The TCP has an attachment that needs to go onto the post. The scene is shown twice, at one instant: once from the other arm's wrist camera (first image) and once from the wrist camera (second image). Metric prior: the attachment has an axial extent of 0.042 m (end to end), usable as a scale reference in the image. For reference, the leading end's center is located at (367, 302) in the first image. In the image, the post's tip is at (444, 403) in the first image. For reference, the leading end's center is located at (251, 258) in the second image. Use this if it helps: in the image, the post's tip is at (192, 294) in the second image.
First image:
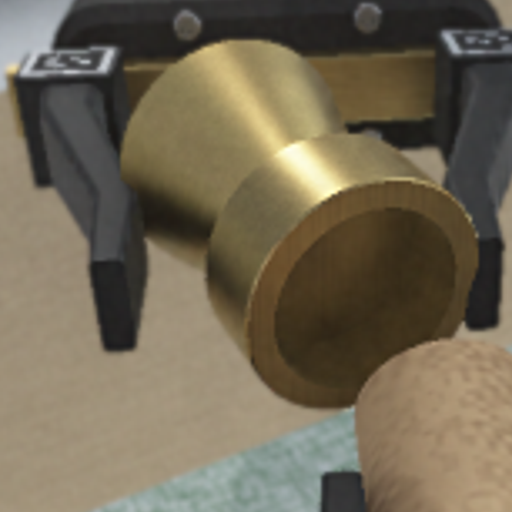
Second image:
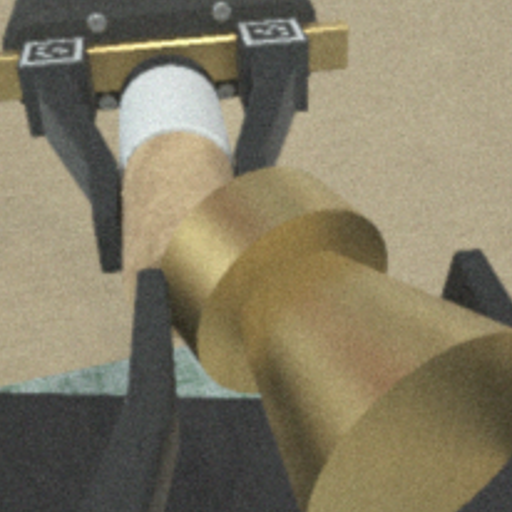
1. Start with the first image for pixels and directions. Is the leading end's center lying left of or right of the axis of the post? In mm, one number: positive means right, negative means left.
-6.9

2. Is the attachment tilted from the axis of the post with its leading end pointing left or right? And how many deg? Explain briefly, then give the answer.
Leading end at (367, 302)
30 mm back along its center line: (268, 195)
If it were straight, that would be at (348, 177)
The difference has a component of 80.9 px left
At about 7.12 px/mm, that's 80.9 / 7.12 = 11.4 mm
Its rear end leans asin(11.4 / 30) = 22° that way, so its leading end points right
Final answer: 22° right

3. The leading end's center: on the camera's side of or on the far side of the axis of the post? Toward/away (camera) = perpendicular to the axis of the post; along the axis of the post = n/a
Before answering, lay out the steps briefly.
The first image: leading end at (367, 302), post at (444, 403)
The second image: leading end at (251, 258), post at (192, 294)
Let g be the gap along the axis, d the offset away from the first image's camera, and s the offset to the right in the first image
s ≈ -6.9 mm
In the first image it looks 13.8 mm out along the axis: 0.67 g - 0.74 d - 0.03 s = 13.8
In the second image it looks -4.4 mm out along the axis: 0.62 g + 0.76 d - 0.19 s = -4.4
Solving: g = 6.3 mm, d = -12.7 mm
Final answer: camera's side
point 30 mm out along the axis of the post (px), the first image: (414, 266)
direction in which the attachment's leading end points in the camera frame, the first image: [0.44, 0.59, -0.67]
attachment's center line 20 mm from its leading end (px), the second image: (325, 336)
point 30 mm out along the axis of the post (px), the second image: (208, 429)
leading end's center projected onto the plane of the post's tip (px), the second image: (246, 235)
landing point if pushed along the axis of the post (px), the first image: (372, 334)

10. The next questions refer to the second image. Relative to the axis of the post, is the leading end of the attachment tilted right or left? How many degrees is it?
22° left

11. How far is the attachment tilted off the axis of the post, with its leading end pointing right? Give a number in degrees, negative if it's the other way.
-22

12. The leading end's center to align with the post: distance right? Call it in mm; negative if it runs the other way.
-10.4

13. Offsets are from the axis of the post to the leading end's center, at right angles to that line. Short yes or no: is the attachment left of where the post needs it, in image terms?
No
